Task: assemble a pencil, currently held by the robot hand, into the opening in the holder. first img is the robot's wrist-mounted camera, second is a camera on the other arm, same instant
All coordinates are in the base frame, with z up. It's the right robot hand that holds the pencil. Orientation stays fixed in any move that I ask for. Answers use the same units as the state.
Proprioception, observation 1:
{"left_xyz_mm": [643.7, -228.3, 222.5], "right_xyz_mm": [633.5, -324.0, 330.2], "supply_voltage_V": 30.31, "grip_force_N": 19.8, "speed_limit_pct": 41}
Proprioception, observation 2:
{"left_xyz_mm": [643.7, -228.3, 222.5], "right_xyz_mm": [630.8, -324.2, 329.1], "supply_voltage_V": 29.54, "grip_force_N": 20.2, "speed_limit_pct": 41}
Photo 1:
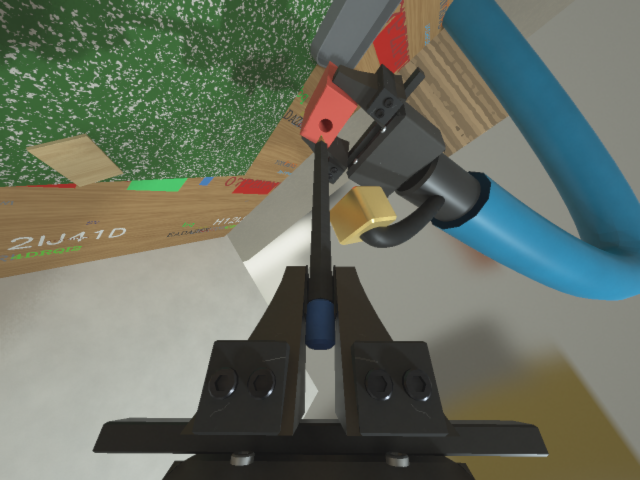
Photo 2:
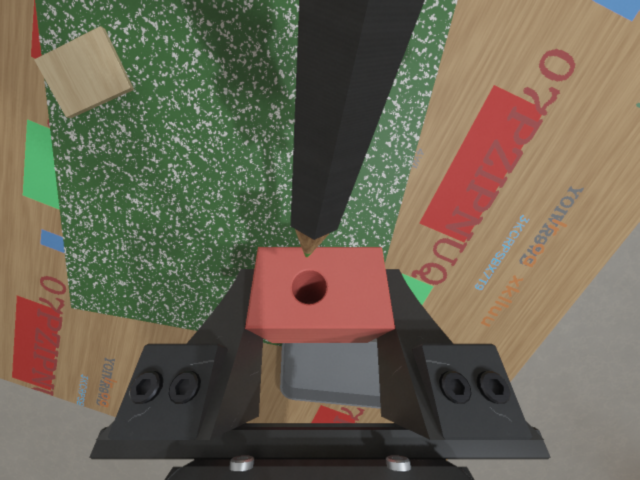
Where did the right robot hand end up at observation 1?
[633.5, -324.0, 330.2]
